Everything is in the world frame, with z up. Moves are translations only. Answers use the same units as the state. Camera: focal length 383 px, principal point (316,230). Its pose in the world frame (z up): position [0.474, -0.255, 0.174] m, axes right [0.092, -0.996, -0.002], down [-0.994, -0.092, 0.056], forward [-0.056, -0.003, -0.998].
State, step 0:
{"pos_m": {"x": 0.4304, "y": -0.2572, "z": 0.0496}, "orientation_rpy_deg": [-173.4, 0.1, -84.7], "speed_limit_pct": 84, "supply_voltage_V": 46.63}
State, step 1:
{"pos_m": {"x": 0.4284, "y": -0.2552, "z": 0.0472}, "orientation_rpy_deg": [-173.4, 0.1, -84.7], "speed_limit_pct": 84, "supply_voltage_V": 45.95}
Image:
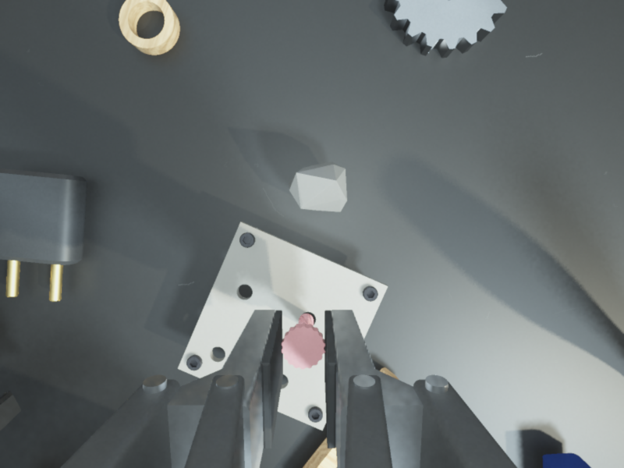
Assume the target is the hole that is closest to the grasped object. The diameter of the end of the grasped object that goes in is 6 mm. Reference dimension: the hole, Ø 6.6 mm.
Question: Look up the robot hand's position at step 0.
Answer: {"x": 0.4304, "y": -0.2572, "z": 0.0496}
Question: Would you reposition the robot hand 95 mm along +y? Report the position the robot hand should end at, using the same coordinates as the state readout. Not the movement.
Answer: {"x": 0.4284, "y": -0.1602, "z": 0.0472}
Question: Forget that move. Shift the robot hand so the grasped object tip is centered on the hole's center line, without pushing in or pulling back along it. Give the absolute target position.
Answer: {"x": 0.4287, "y": -0.2561, "z": 0.0472}
